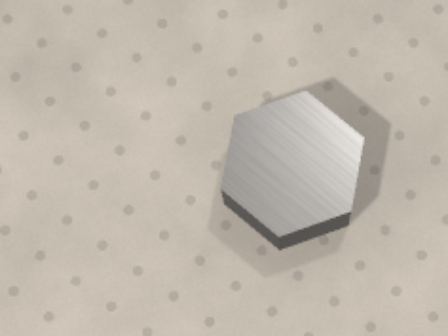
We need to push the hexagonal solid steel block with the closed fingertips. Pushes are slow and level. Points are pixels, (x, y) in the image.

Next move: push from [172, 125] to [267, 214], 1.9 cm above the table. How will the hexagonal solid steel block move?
It slides, and turns counterclockwise by about 35° (seen from above).
